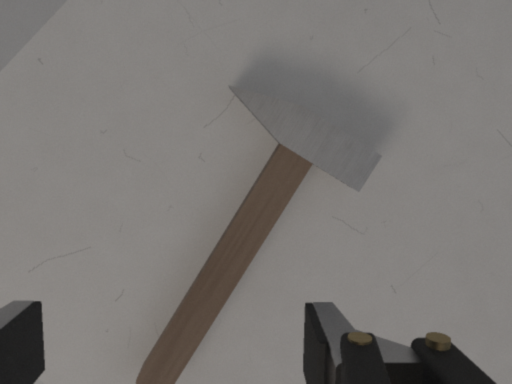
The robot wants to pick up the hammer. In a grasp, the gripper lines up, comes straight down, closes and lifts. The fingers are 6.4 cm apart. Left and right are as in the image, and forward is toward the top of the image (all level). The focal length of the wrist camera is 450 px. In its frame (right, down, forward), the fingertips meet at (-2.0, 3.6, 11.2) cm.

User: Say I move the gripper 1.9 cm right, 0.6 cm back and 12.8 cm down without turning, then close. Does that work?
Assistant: Yes.

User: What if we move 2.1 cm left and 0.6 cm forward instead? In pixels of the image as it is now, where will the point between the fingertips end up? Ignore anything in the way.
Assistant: (88, 311)

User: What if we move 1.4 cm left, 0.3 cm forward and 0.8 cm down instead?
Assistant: (125, 311)

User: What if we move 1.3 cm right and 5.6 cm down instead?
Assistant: (233, 266)

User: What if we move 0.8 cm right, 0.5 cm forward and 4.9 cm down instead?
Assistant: (217, 259)

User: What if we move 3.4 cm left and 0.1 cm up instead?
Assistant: (34, 338)

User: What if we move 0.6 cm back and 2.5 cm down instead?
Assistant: (188, 316)
